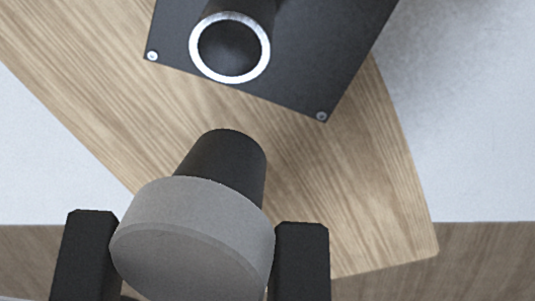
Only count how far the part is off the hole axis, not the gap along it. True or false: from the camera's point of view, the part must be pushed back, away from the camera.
False

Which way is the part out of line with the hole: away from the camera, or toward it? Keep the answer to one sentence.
It is out of line away from the camera.

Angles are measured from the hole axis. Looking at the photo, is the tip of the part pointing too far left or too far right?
It's pointing too far right.

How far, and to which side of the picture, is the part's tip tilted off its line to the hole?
6° to the right

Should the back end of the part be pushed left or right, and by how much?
Right, 6°

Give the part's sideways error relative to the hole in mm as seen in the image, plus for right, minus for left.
+9 mm

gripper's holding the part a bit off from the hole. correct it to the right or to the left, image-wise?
to the left
